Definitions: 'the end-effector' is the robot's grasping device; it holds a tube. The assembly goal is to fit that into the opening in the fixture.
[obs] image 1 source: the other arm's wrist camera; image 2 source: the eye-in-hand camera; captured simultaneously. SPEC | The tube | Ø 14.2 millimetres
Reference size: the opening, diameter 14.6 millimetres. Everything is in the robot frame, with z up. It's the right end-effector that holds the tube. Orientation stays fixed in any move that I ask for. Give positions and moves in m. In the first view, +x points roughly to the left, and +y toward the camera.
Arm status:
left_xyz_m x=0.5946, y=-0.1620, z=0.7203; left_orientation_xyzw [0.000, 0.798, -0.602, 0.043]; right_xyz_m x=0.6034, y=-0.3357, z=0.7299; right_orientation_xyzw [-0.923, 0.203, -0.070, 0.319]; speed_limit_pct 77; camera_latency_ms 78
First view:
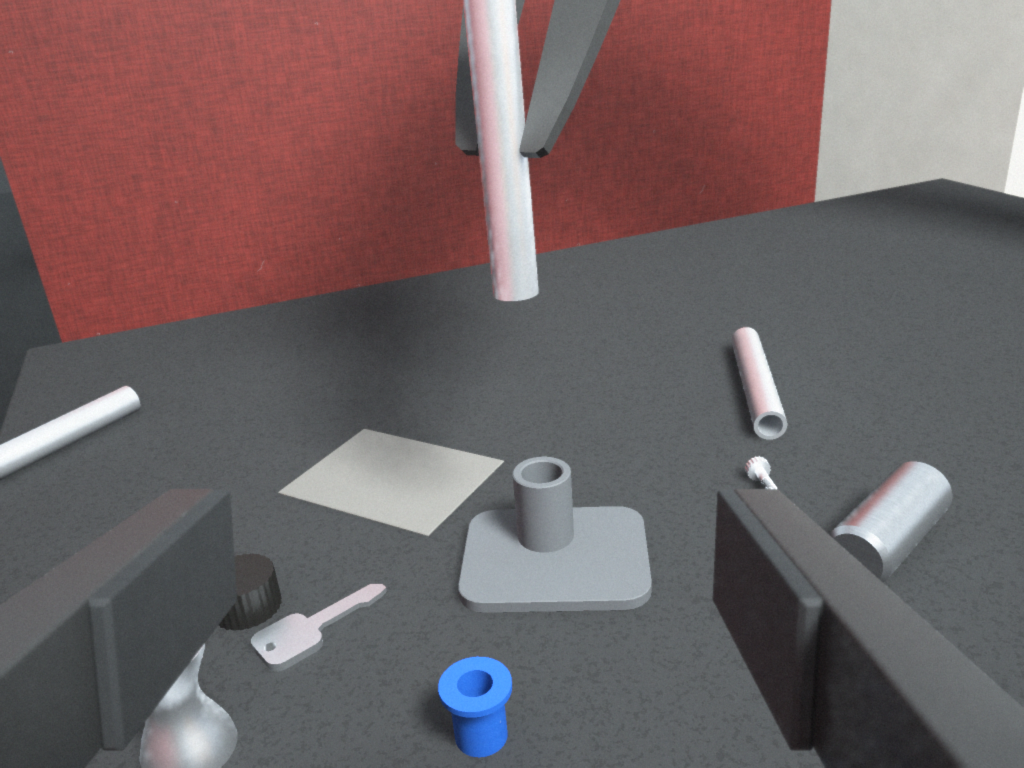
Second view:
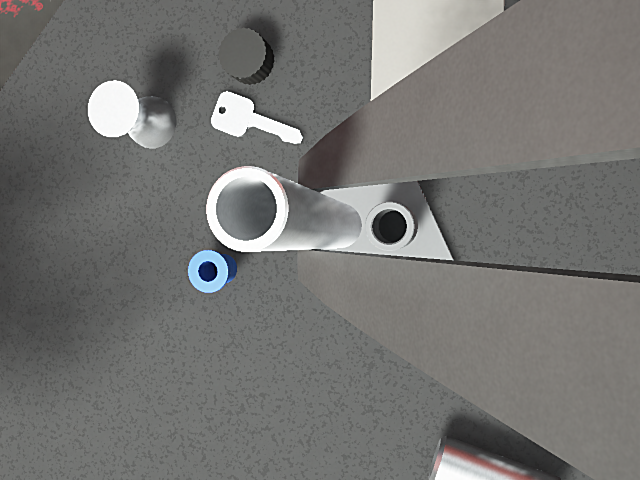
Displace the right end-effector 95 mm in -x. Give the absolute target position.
x=0.5084, y=-0.3357, z=0.7299
